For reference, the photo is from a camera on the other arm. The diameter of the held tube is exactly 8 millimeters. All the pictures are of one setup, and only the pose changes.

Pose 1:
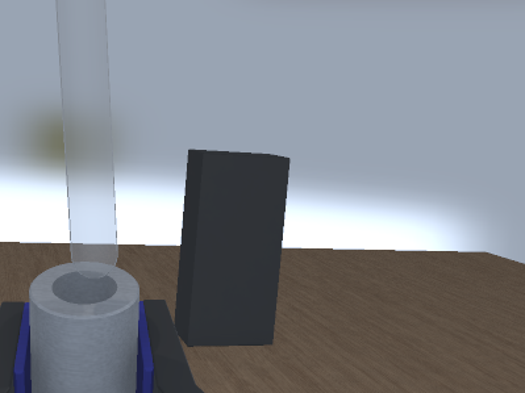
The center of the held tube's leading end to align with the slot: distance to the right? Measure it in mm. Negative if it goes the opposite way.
-1.9
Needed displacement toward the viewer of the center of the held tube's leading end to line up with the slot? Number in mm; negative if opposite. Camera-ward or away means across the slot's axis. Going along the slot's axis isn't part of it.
-5.7
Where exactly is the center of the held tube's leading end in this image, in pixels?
(95, 276)

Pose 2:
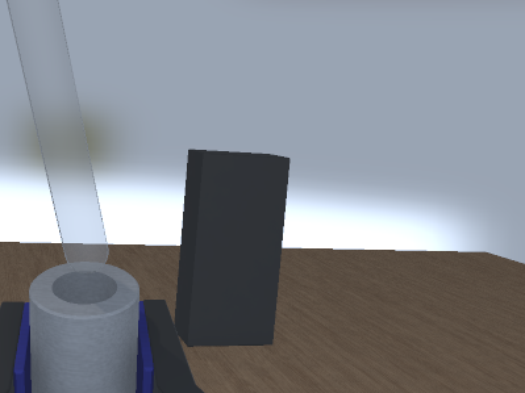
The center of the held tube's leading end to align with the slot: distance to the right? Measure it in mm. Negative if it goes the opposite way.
-1.1
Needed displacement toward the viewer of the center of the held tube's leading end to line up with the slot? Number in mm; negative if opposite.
1.9
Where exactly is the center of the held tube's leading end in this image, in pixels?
(90, 270)

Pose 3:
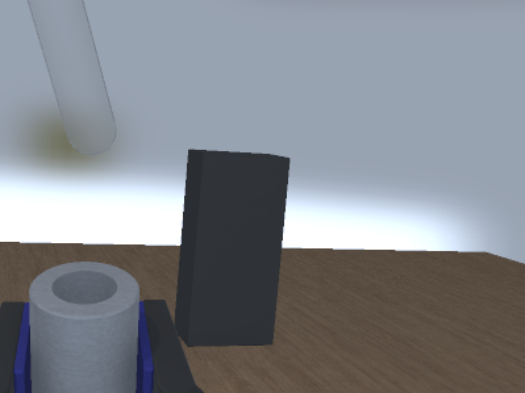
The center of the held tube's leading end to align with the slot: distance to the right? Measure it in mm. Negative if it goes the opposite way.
-2.0
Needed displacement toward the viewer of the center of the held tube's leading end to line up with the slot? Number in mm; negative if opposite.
-4.6
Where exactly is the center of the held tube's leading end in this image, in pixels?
(97, 152)

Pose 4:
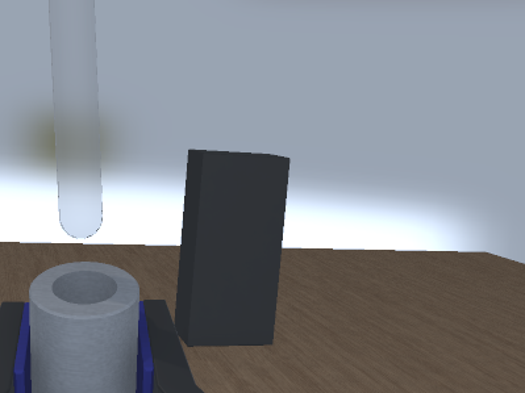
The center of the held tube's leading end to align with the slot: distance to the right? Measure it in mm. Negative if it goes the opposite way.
0.6
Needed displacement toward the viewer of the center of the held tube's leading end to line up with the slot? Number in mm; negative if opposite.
3.8
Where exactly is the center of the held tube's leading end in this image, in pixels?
(81, 237)

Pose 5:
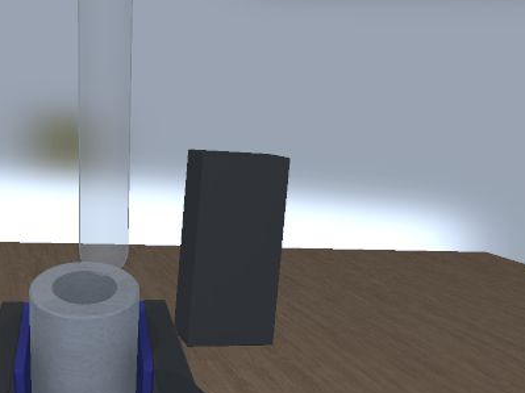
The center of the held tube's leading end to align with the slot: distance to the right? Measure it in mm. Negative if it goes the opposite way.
-3.3
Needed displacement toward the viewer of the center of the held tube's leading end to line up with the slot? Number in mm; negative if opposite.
-8.9
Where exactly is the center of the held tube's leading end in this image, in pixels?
(103, 272)
